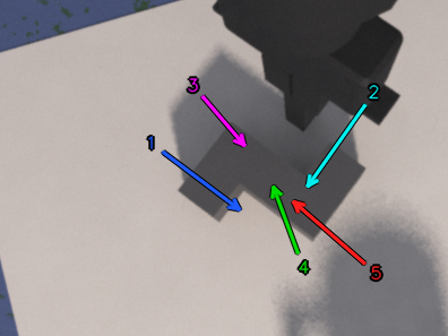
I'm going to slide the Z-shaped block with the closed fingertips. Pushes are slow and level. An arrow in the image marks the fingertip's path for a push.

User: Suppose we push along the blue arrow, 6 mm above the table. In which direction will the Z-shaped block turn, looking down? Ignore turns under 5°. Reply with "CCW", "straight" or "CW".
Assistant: CCW

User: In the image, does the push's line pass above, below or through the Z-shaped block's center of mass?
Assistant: Below it

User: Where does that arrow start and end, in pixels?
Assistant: From (163, 152) to (239, 209)
